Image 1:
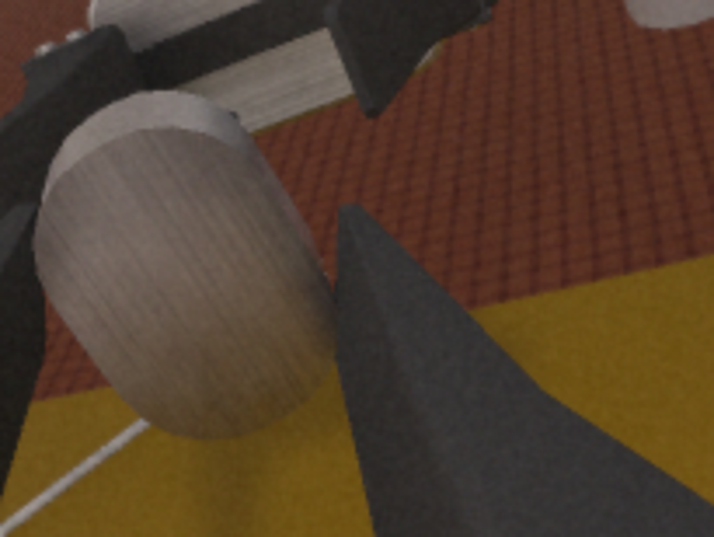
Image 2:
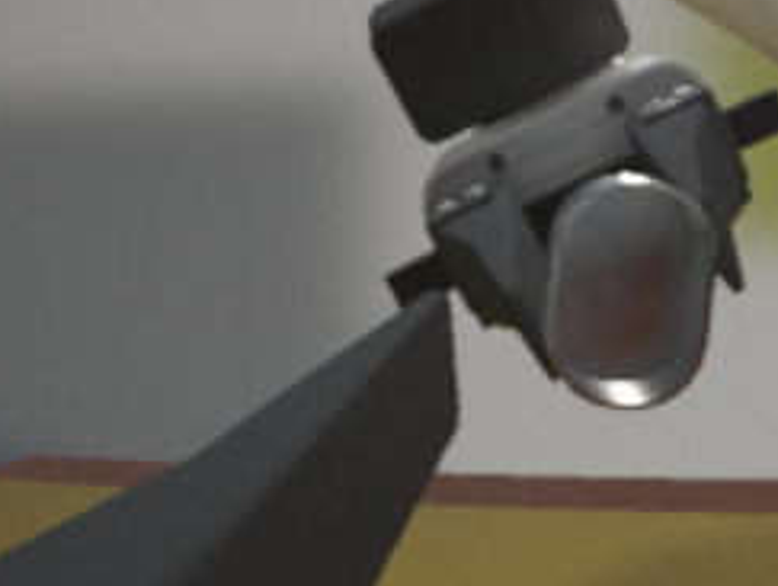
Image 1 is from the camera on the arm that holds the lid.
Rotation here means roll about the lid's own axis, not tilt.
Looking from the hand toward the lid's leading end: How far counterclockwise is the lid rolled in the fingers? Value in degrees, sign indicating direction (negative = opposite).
32
